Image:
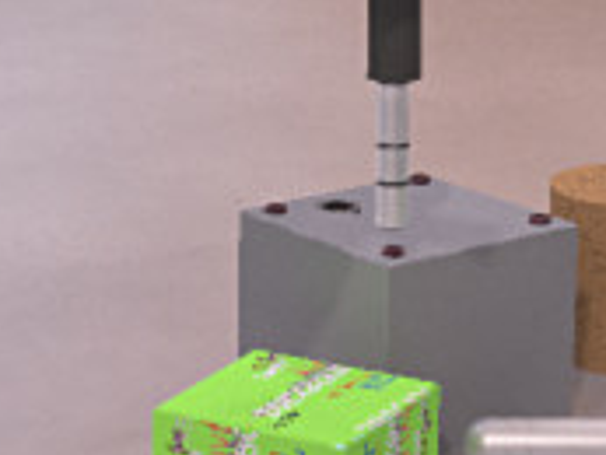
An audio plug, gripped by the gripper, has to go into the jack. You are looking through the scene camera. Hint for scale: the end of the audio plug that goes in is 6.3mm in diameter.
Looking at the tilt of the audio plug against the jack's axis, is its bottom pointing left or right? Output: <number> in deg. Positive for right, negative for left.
0
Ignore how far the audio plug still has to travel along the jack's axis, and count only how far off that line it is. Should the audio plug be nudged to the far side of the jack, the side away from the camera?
Yes
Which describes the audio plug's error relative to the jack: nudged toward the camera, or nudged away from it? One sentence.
It's nudged toward the camera.
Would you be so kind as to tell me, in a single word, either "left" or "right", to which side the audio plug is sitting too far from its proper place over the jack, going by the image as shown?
right
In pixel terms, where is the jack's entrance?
(337, 206)
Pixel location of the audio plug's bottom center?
(391, 228)
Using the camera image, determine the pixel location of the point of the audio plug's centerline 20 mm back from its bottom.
(393, 128)
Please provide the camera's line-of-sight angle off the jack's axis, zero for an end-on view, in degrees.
74
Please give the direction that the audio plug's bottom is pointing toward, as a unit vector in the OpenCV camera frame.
[0.02, 0.98, 0.22]
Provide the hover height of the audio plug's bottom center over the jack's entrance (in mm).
7.9
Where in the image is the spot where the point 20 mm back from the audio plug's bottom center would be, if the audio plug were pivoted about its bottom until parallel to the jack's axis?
(394, 130)
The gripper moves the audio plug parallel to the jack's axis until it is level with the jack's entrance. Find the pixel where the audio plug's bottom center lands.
(391, 267)
